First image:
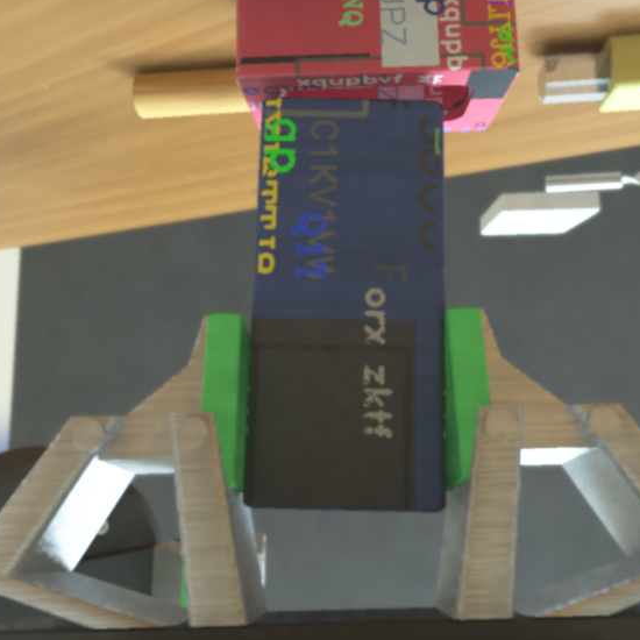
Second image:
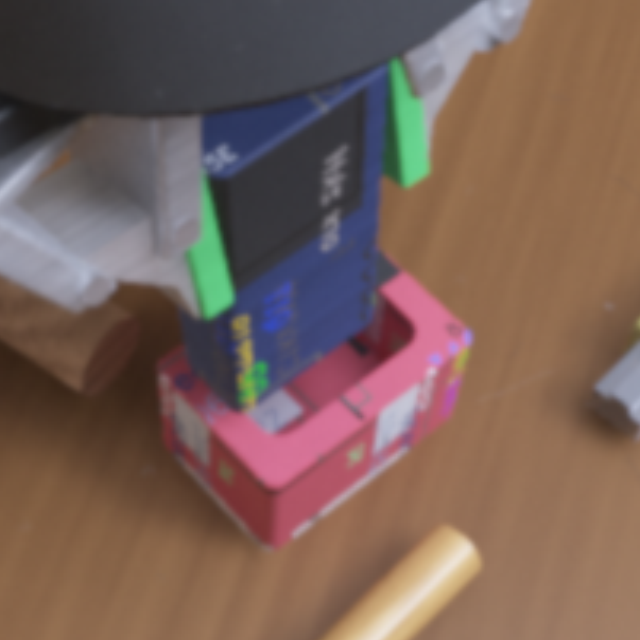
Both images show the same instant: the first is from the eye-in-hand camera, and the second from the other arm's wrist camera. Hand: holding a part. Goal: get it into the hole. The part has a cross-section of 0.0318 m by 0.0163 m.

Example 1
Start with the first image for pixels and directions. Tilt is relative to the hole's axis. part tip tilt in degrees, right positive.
3
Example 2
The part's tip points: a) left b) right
b
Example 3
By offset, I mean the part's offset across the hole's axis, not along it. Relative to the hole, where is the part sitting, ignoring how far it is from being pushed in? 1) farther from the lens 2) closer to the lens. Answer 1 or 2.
2
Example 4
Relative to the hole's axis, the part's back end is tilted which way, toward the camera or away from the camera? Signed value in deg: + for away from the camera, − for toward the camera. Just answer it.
-1
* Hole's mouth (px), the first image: (375, 107)
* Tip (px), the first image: (352, 114)
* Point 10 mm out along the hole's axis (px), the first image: (377, 157)
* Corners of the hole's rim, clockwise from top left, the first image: (276, 90), (477, 83), (461, 121), (288, 126)
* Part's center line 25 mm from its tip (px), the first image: (349, 249)
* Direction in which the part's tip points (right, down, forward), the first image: [0.02, -0.98, 0.19]
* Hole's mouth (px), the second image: (315, 350)
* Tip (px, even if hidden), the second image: (280, 338)
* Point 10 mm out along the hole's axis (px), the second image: (318, 320)
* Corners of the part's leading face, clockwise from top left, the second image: (185, 358), (319, 265), (374, 319), (239, 416)
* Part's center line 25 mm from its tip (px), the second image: (277, 257)
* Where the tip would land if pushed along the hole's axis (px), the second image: (279, 347)
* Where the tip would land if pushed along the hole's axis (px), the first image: (352, 98)
